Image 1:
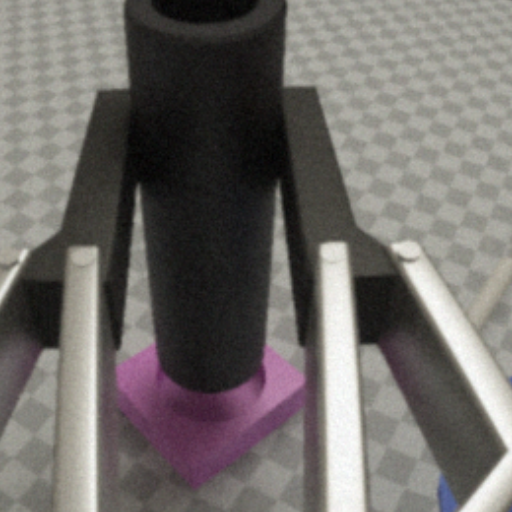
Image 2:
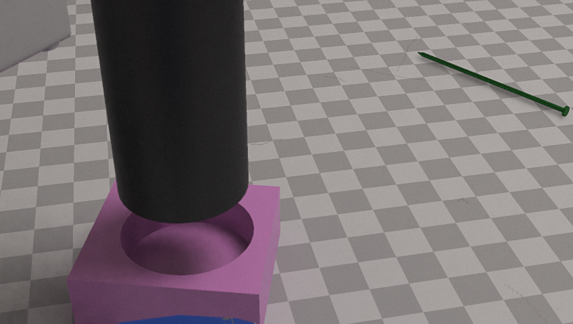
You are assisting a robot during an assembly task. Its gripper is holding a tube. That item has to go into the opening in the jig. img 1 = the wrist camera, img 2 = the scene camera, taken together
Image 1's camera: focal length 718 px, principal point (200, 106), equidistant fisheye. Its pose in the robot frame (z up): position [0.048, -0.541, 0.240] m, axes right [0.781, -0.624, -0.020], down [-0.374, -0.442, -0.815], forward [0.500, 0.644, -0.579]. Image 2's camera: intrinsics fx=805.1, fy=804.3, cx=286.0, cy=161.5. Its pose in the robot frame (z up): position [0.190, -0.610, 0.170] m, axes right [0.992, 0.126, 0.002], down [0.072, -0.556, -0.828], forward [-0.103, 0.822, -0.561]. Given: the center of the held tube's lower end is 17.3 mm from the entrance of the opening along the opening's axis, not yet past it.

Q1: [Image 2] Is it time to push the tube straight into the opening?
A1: Yes. It's lined up and straight, so slide it straight in.
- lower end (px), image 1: (210, 348)
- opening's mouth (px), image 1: (211, 375)
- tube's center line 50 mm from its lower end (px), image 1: (209, 249)
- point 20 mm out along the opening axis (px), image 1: (210, 344)
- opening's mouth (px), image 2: (187, 230)
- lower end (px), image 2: (183, 183)
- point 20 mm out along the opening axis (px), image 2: (182, 175)
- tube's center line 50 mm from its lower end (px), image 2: (169, 20)
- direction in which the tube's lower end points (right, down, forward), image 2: [0.00, 0.83, 0.56]
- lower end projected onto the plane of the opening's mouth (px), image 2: (187, 230)
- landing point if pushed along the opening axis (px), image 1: (211, 375)
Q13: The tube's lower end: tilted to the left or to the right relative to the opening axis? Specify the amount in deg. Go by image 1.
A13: 0°
